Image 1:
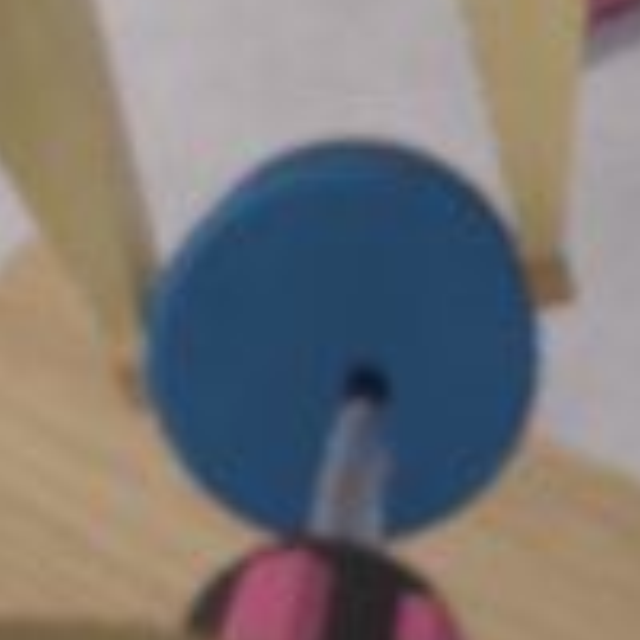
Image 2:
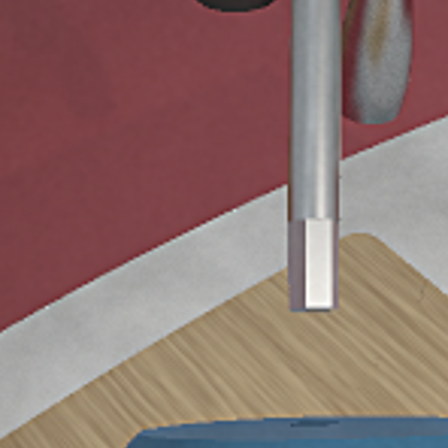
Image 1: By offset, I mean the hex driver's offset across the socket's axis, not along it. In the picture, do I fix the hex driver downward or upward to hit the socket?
Fix it upward in the picture.
